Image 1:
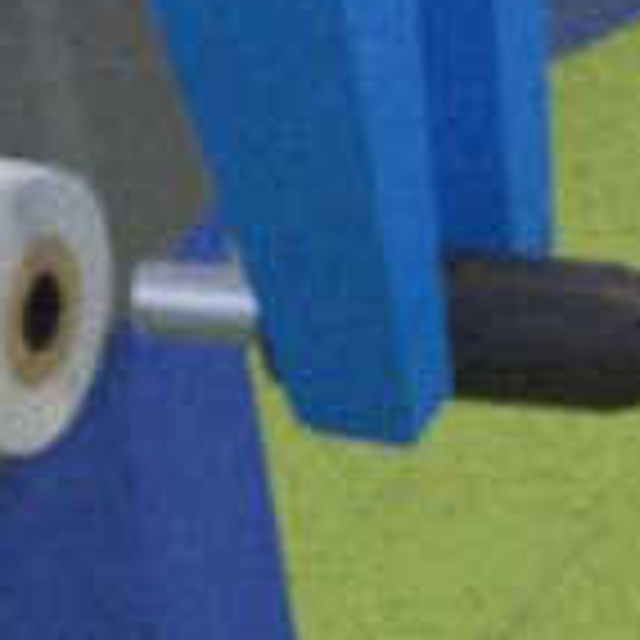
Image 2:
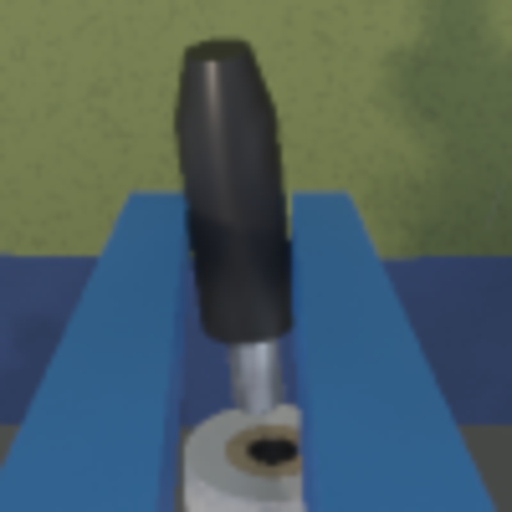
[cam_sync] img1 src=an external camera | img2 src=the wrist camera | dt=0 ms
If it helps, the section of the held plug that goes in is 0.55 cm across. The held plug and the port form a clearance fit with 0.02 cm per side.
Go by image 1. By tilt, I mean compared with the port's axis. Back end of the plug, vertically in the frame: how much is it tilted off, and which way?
5°, up
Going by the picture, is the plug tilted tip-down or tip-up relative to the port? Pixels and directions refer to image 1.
tip-down
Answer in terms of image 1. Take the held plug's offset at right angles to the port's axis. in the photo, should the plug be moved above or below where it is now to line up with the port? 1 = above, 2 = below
2
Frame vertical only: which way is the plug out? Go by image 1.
Toward the top
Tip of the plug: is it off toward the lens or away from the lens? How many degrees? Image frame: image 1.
Toward the lens, 4°
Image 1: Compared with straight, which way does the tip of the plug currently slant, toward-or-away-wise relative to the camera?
Toward the camera
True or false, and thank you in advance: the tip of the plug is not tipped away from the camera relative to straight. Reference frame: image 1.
True
